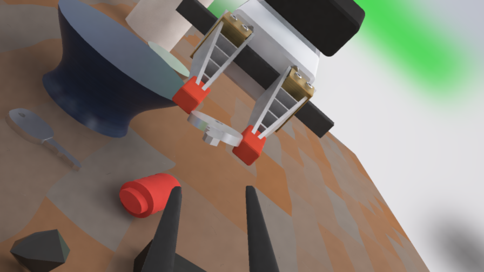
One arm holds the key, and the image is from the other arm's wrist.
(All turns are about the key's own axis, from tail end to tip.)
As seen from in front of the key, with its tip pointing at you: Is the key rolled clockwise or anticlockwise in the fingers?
anticlockwise
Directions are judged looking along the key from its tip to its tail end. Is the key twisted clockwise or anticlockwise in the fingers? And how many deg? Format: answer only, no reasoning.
anticlockwise, 14°
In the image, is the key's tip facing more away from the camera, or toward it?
toward
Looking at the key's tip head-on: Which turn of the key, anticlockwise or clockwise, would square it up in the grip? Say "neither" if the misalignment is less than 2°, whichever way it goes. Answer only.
clockwise
